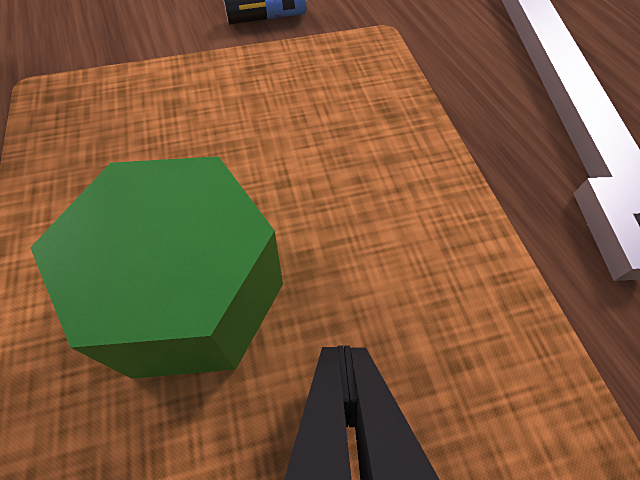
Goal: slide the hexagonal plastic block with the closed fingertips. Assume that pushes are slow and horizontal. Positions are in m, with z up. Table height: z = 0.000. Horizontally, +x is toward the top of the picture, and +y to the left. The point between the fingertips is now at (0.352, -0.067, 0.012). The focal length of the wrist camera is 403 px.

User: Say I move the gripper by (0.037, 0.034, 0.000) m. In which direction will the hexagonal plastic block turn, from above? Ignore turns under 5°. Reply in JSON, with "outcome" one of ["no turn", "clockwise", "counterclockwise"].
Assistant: {"outcome": "counterclockwise"}

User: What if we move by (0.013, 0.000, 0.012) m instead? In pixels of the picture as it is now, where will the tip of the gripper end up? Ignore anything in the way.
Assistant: (344, 309)

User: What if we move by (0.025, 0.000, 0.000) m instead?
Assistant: (341, 290)
